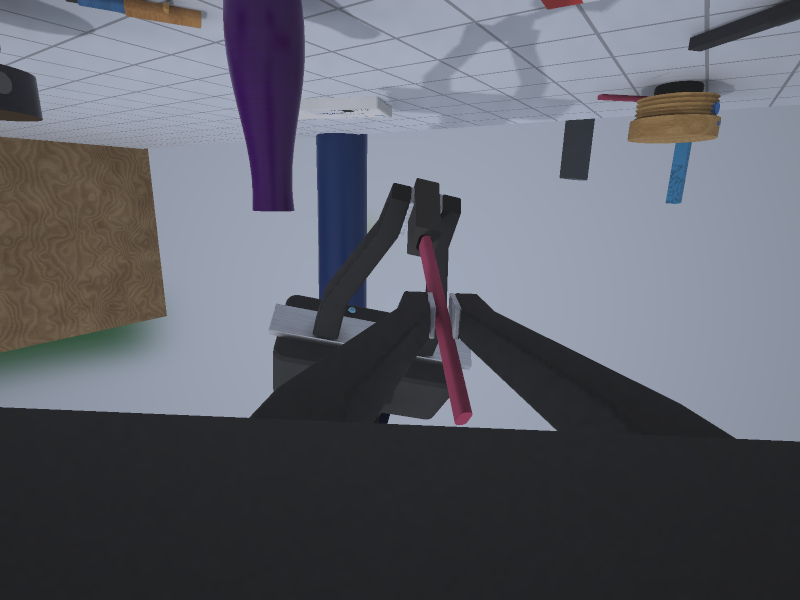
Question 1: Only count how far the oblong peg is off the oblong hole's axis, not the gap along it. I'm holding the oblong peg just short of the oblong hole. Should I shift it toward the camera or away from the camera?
I should shift it away from the camera.
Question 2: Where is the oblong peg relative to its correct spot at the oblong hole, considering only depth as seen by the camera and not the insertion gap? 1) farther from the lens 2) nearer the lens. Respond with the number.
2
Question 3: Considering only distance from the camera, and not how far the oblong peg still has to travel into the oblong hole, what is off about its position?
It is too close to the camera
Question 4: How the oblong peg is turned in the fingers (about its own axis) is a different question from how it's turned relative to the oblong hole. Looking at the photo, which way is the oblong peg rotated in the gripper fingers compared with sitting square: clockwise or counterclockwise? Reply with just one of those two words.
clockwise
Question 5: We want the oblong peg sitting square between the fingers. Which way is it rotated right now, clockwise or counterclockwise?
Right now it's rotated clockwise, by 13°.
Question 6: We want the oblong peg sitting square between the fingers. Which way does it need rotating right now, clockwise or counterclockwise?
It needs rotating counterclockwise, by 13°.
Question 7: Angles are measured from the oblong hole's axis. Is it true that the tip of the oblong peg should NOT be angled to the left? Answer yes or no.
yes
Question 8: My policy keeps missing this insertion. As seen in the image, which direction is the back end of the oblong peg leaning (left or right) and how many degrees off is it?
Right, 8 degrees
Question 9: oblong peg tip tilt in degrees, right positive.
-8
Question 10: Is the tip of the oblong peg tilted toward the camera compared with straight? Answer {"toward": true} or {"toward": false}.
{"toward": true}
